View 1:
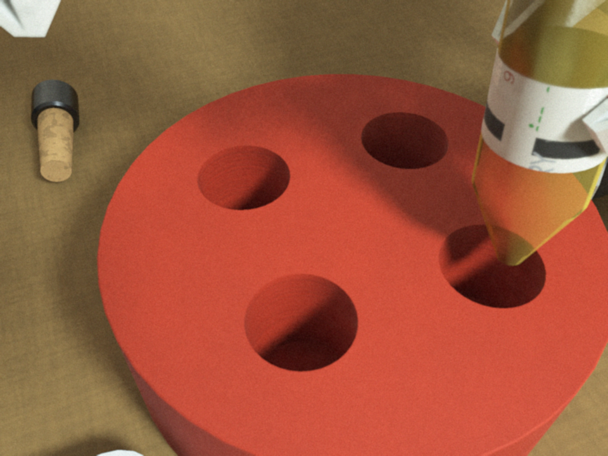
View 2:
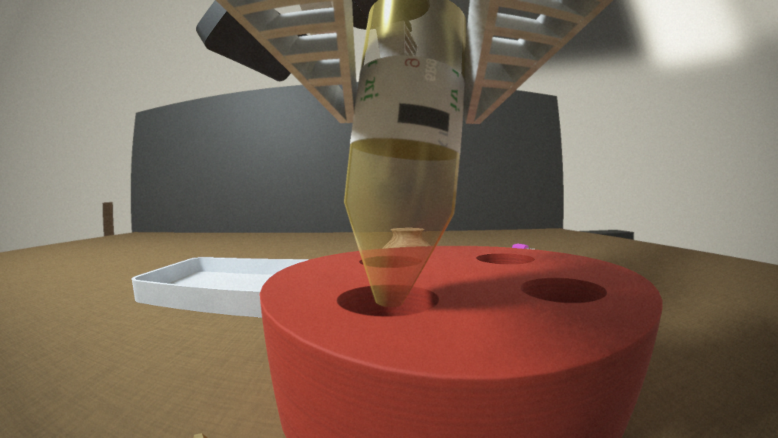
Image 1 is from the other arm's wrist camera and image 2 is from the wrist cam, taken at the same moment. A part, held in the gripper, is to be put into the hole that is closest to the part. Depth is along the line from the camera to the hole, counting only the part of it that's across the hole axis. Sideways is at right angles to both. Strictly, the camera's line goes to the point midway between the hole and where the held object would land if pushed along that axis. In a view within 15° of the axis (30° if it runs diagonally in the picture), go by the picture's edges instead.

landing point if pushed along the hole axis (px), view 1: (508, 257)
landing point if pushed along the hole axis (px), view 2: (389, 304)
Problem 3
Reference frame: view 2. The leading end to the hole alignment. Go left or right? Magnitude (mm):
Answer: left, 0.3 mm
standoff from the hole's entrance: 0.5 mm
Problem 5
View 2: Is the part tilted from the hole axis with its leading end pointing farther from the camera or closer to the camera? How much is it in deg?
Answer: 0 degrees
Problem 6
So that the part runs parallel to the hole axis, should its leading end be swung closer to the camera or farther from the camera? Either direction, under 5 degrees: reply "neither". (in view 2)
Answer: neither
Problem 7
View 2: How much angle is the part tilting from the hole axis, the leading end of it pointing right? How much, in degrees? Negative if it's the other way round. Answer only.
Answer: -6
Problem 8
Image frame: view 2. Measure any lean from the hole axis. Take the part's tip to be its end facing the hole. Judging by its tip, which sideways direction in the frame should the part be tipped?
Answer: Right
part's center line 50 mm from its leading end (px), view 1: (564, 66)
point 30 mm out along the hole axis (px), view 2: (386, 175)
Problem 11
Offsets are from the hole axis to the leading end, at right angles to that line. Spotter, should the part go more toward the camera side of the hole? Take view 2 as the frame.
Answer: No
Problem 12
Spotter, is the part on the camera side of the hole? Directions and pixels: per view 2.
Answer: Yes
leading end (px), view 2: (389, 302)
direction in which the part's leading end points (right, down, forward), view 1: [0.04, 0.73, 0.68]
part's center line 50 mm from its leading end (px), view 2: (411, 88)
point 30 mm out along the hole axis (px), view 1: (528, 173)
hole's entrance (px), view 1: (491, 264)
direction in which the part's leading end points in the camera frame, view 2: [-0.10, 0.99, 0.05]
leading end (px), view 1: (509, 256)
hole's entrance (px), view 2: (387, 298)
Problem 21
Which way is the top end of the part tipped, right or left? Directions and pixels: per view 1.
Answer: It's tipped left.
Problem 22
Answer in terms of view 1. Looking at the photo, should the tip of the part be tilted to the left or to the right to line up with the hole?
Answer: To the left.
